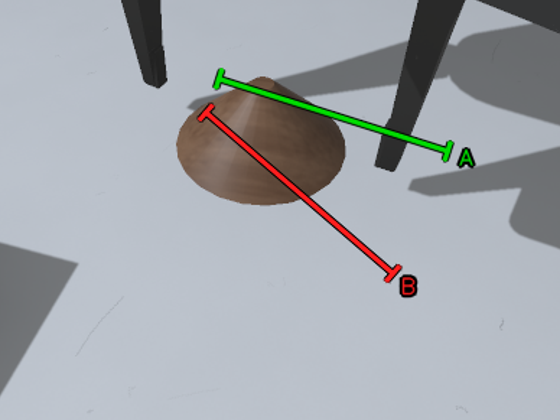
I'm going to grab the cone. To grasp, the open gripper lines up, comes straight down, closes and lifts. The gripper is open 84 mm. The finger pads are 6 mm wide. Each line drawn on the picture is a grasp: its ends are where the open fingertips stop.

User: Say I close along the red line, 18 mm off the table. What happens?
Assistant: The fingers miss it, and close on air.
